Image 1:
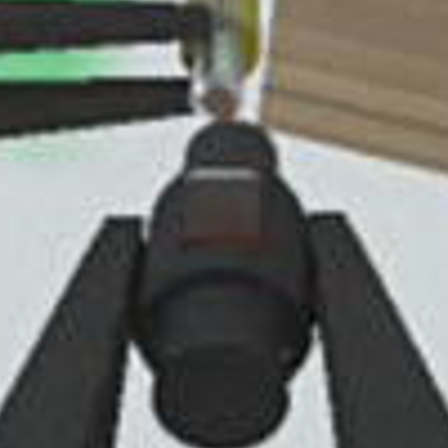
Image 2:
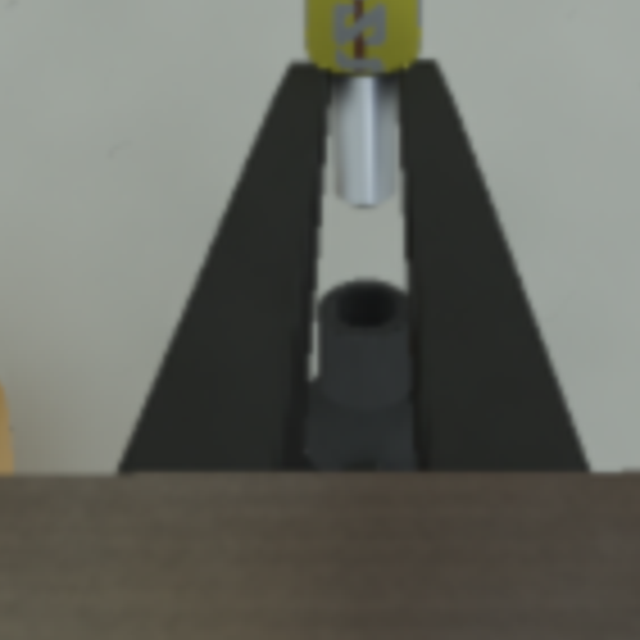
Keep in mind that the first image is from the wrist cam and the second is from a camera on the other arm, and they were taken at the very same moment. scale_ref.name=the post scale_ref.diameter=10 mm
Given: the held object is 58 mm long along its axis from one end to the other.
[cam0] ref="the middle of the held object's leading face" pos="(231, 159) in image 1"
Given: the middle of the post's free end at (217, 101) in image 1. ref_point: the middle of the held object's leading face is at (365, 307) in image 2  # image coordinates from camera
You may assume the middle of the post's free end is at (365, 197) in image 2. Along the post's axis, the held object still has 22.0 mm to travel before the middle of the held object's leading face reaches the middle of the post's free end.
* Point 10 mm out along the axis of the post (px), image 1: (216, 126)
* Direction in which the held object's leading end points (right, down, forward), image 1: [0.03, -0.43, 0.90]
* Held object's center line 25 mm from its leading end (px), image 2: (366, 433)
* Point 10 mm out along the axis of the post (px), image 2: (366, 253)
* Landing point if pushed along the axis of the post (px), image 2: (363, 187)
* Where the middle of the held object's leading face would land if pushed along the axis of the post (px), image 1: (232, 102)
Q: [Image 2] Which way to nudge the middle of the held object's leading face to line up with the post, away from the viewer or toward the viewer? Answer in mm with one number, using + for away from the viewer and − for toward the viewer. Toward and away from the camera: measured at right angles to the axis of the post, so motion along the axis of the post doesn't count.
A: -3
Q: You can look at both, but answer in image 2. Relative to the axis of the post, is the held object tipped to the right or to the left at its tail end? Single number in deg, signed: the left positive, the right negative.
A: 0.2
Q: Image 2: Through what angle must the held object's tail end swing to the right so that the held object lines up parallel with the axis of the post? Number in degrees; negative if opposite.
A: 0.2
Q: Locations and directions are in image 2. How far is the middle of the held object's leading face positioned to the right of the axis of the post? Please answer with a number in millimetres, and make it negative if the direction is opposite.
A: 0
